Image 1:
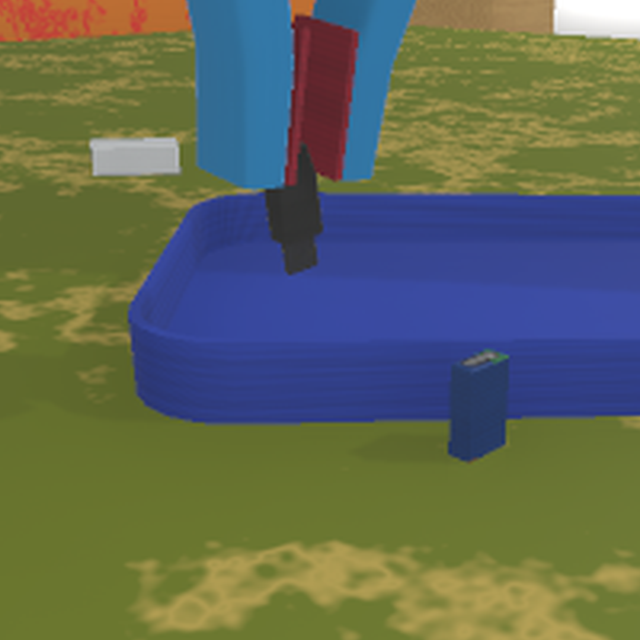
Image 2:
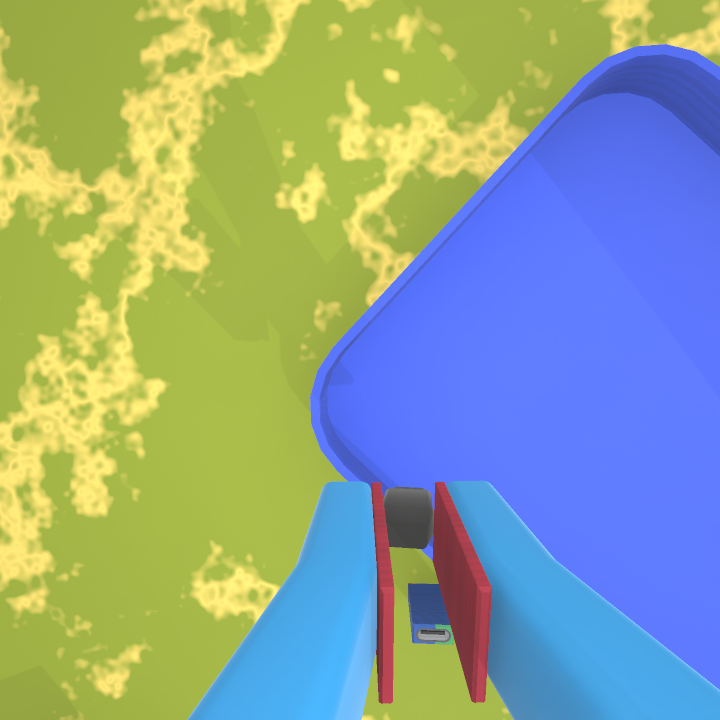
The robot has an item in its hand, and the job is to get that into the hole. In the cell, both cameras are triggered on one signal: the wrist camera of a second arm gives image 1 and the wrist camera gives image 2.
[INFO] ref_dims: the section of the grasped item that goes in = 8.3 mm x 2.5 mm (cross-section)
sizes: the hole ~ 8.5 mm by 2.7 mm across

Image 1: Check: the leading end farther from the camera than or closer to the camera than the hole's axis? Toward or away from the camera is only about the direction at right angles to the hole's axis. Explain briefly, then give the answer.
Image 1: leading end at (302, 269), hole at (480, 359)
Image 2: leading end at (409, 492), hole at (433, 635)
Let g be the gap along the axis, d the offset away from image 1's camera, and s the offset to the right in image 1
s ≈ -35.9 mm
In image 1 it looks 17.5 mm out along the axis: 0.93 g + 0.36 d + 0.04 s = 17.5
In image 2 it looks 0.2 mm across the axis (right is positive): 0.82 d + 0.57 s = 0.2
Solving: g = 10.6 mm, d = 25.2 mm
Final answer: farther

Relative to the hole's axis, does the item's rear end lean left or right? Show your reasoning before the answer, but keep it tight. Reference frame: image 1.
Leading end at (302, 269)
10 mm back along its center line: (295, 222)
If it were straight, that would be at (300, 222)
The difference has a component of 4.6 px left
At about 4.91 px/mm, that's 4.6 / 4.91 = 0.9 mm
Its rear end leans asin(0.9 / 10) = 5° that way, so its leading end points right
Final answer: left

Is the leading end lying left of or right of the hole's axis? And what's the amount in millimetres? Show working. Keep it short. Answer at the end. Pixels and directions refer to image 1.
Leading end at (302, 269), hole at (480, 359)
Gap along the axis ≈ 10.4 mm
Pushed straight in, it lands at (303, 315)
Its miss has a component of 176.3 px left
Scale that way ≈ 4.91 px/mm
Offset = 176.3 / 4.91 = 35.9 mm
Final answer: 35.9 mm left

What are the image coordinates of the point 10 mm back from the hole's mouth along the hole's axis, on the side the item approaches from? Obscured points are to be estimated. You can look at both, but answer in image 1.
(482, 310)

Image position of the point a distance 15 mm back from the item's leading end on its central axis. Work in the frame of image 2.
(407, 514)

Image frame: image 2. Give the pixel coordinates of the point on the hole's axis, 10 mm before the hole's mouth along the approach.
(438, 663)

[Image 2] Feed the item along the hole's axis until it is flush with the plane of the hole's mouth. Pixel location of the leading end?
(406, 478)

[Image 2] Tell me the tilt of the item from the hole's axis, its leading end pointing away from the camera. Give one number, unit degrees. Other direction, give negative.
3
